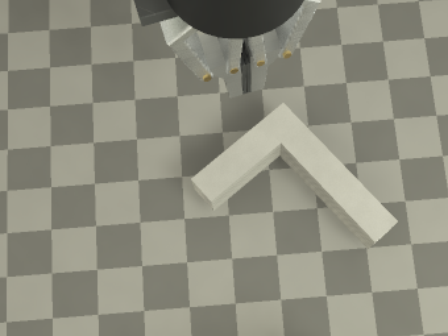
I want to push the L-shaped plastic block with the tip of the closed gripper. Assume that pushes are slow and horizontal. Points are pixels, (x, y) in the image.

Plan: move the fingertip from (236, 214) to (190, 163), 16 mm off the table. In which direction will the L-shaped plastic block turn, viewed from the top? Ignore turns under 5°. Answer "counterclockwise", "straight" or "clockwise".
clockwise
